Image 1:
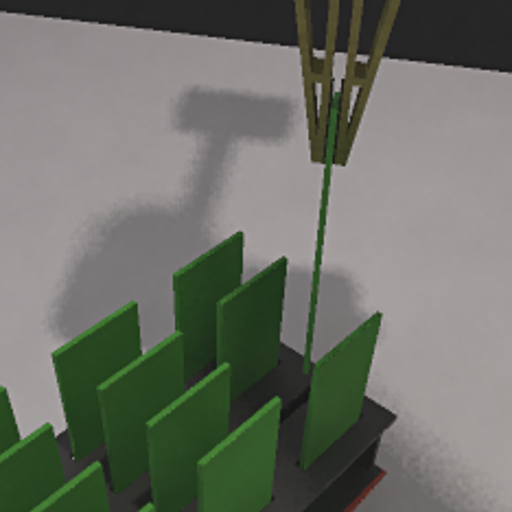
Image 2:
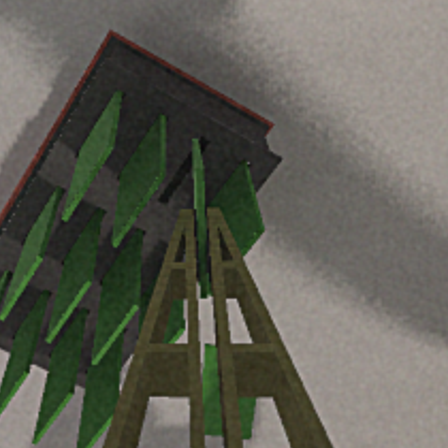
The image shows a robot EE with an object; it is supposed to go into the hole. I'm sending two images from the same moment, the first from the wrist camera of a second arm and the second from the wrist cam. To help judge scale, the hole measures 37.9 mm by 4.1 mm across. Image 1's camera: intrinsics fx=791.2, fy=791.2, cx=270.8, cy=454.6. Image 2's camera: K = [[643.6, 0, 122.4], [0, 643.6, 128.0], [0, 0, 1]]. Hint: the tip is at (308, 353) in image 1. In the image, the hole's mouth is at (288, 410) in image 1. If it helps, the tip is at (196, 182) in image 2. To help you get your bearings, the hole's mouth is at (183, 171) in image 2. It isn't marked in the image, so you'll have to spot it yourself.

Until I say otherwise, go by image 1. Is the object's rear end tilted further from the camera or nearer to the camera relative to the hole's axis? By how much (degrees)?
19° further
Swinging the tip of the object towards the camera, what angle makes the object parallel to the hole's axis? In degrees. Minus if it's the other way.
-19
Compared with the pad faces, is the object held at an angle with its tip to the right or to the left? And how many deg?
0°
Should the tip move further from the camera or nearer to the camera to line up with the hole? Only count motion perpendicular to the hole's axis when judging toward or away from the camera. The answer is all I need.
Nearer
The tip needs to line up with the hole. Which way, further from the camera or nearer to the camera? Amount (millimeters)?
7.8 mm nearer
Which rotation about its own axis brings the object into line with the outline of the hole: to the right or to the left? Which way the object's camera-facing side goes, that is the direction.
Left
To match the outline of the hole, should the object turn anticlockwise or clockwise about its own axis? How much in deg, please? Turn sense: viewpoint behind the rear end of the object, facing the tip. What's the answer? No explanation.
34° clockwise
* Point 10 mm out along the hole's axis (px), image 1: (290, 393)
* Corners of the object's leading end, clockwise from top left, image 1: (307, 334), (313, 335), (308, 374), (302, 374)
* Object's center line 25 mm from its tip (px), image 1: (314, 291)
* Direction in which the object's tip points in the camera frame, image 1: [-0.07, 0.84, 0.54]
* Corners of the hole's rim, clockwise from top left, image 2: (202, 137), (209, 141), (165, 204), (157, 200)
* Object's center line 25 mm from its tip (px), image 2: (197, 192)
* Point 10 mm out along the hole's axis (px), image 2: (183, 182)
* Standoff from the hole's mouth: 25.1 mm
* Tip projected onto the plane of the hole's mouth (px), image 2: (193, 155)
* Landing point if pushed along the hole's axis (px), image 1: (302, 397)
